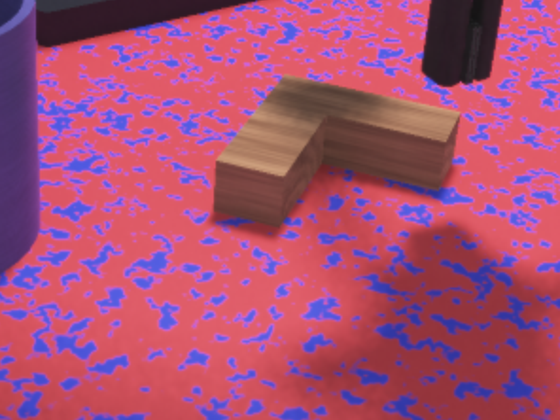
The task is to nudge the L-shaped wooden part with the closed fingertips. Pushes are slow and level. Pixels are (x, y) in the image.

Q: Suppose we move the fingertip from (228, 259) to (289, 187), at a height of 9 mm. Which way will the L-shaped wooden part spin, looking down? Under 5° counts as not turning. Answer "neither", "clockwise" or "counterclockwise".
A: neither
